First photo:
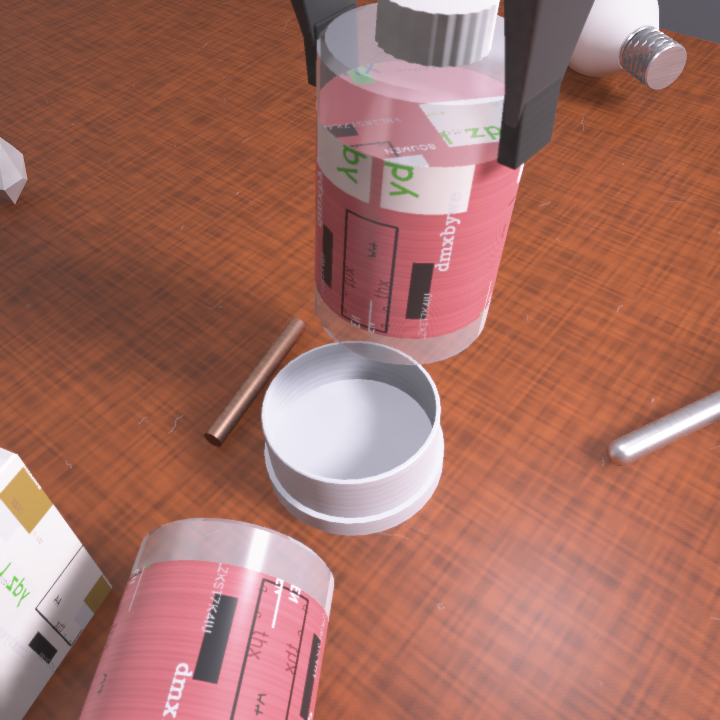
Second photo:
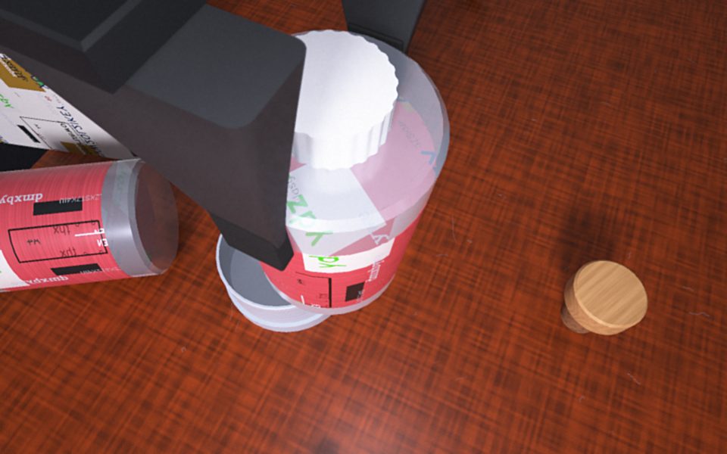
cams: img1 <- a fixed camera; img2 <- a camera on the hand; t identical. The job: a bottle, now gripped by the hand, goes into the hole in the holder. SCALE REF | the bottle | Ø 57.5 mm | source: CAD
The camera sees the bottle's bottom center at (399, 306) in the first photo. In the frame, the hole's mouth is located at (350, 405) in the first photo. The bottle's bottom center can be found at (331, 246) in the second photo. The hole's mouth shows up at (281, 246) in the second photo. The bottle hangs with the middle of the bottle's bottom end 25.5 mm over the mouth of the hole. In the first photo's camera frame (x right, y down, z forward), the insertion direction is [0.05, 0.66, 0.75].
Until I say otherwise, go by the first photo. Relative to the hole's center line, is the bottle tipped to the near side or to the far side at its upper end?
far side
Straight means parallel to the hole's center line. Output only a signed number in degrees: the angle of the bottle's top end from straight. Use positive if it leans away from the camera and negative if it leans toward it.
2
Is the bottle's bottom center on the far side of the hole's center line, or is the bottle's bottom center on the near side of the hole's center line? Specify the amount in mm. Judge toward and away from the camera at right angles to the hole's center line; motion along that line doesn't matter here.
far side, 21.3 mm
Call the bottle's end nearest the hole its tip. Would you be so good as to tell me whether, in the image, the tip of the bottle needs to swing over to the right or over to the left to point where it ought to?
It needs to swing 6° over to the right.
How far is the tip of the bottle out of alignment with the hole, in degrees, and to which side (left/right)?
6 degrees, left
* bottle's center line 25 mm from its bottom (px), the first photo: (407, 246)
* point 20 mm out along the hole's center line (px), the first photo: (346, 368)
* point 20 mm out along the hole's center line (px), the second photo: (274, 226)
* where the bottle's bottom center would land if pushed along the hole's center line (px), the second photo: (334, 269)
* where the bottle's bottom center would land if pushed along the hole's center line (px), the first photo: (400, 356)
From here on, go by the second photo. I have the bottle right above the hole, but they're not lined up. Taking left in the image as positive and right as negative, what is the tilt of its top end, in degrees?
-2°
